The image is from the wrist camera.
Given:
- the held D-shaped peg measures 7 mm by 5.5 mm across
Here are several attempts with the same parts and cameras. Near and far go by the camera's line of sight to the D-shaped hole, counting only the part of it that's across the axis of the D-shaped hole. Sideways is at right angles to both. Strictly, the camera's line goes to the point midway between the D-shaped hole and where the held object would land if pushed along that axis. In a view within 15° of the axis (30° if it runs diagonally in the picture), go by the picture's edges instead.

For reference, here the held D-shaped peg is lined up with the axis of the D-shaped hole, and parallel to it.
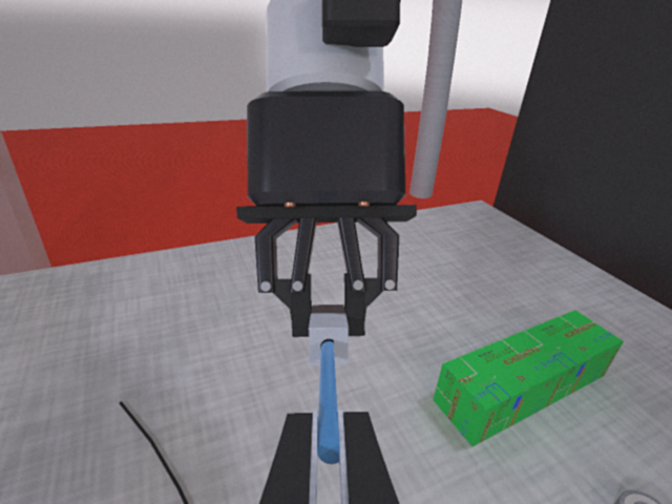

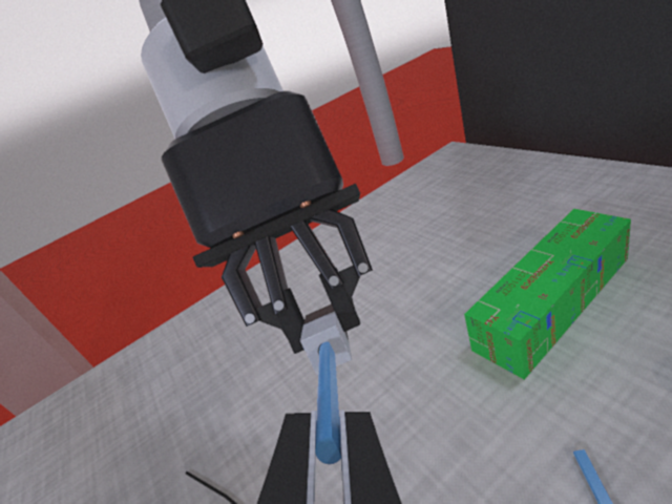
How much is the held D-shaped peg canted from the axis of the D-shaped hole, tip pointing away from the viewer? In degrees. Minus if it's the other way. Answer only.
0
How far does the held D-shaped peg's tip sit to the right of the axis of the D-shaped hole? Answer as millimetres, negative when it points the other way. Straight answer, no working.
0.6
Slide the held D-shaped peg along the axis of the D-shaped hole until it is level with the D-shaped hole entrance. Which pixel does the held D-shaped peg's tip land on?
[327, 347]
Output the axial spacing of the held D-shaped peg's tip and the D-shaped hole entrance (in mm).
3.0

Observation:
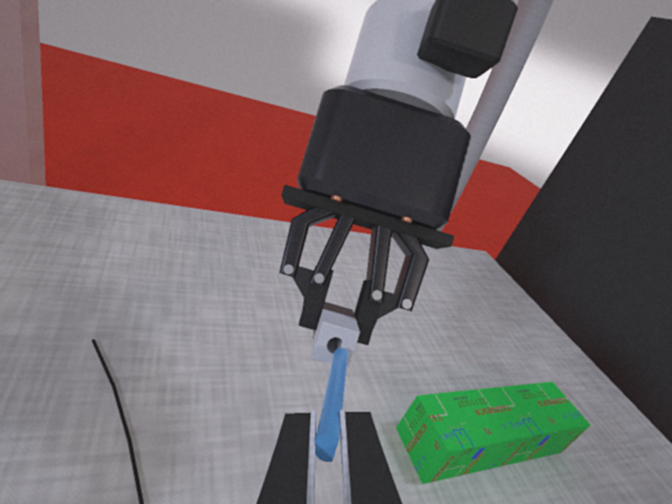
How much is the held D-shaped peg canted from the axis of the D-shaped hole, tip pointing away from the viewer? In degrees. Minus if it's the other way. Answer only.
3
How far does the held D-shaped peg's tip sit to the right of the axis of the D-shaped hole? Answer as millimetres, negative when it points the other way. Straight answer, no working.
2.1
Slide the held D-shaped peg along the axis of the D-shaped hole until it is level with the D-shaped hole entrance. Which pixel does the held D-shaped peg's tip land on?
[341, 353]
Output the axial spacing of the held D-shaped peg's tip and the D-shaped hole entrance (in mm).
3.3

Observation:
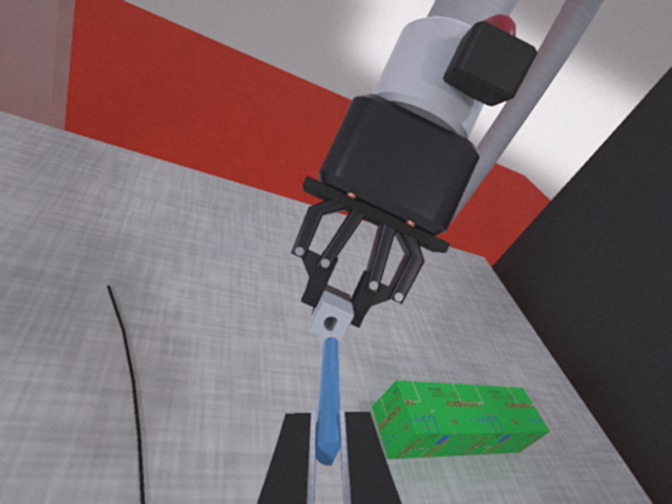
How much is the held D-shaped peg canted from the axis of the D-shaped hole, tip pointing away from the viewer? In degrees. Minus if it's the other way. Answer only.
0
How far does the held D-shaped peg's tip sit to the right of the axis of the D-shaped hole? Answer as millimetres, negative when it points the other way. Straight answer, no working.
0.1
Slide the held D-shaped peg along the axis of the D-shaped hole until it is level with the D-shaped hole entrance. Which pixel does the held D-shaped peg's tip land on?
[331, 323]
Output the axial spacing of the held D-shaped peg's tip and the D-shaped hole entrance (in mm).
28.6

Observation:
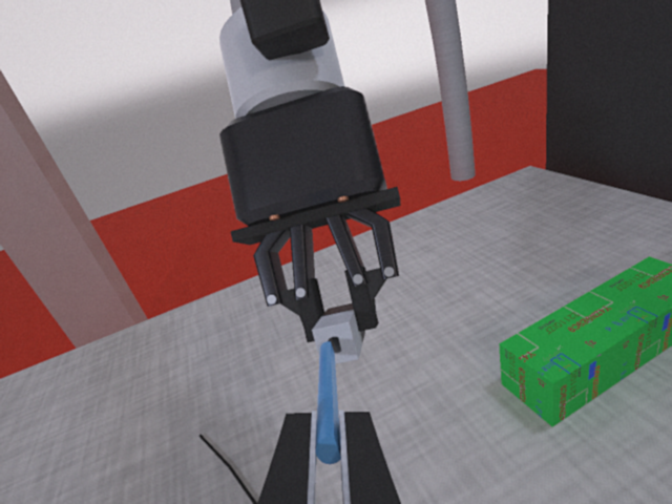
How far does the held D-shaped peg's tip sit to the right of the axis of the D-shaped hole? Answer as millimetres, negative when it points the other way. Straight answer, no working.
-1.8
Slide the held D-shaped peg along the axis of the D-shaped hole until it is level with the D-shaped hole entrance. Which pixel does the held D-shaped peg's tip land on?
[329, 346]
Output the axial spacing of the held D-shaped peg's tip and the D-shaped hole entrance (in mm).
4.7

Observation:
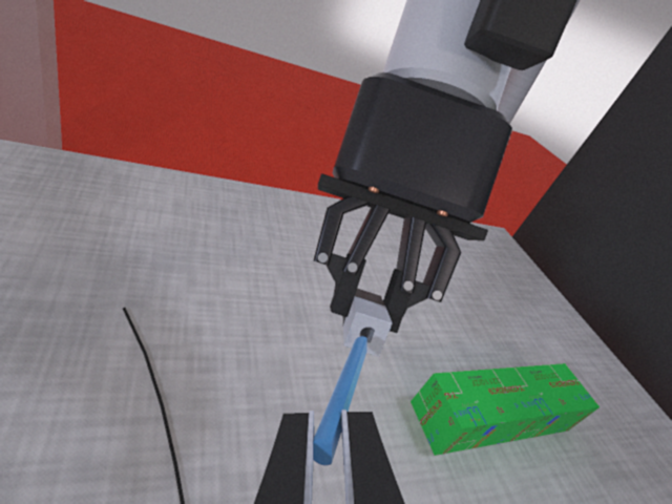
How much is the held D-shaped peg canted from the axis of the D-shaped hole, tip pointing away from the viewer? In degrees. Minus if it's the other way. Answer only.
4
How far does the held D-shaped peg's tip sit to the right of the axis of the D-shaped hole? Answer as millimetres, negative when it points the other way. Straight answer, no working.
-3.2
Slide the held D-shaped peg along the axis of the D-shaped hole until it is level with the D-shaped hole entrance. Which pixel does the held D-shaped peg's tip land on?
[360, 334]
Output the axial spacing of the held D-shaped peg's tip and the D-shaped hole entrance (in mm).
11.0

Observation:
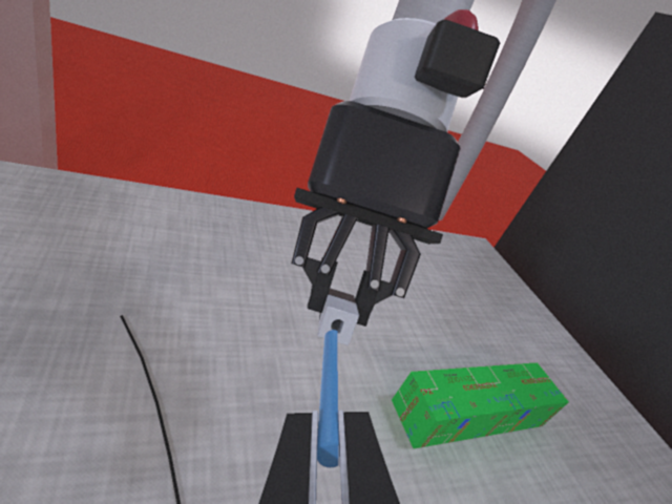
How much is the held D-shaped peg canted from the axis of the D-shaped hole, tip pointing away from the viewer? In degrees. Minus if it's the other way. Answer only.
-3
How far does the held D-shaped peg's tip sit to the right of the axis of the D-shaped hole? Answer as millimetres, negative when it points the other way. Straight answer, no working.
-2.7
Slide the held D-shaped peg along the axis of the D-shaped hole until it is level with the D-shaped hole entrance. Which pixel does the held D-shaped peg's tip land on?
[332, 313]
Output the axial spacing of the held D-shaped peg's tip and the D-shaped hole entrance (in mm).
36.0
